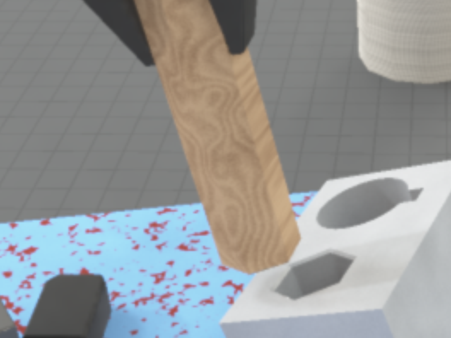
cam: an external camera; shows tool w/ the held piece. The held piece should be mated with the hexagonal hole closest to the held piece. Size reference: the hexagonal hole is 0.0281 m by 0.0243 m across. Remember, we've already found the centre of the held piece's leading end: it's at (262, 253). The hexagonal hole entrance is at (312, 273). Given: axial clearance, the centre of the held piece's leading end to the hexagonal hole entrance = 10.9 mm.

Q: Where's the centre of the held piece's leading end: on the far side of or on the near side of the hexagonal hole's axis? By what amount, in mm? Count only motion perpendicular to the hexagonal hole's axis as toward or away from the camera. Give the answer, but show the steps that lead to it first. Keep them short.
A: Tip at (262, 253), hexagonal hole at (312, 273)
Gap along the axis ≈ 10.9 mm
Pushed straight in, it lands at (275, 281)
Its miss has a component of 8.1 px to the far side
Scale that way ≈ 1.32 px/mm
Offset = 8.1 / 1.32 = 6.1 mm
Answer: 6.1 mm to the far side

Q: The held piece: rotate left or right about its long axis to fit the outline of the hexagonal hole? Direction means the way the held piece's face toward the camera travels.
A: left

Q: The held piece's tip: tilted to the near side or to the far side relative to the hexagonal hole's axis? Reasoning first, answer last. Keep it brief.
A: Tip at (262, 253)
50 mm back along its center line: (219, 112)
If it were straight, that would be at (199, 116)
The difference has a component of 3.4 px to the near side
At about 0.93 px/mm, that's 3.4 / 0.93 = 3.7 mm
Its tail end leans asin(3.7 / 50) = 4° that way, so its tip points to the far side
Answer: far side

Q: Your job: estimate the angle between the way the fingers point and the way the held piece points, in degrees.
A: 8

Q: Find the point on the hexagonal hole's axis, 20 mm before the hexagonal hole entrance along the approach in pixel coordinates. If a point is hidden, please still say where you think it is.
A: (290, 221)

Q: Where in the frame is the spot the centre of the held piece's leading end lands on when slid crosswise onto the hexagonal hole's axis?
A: (300, 245)
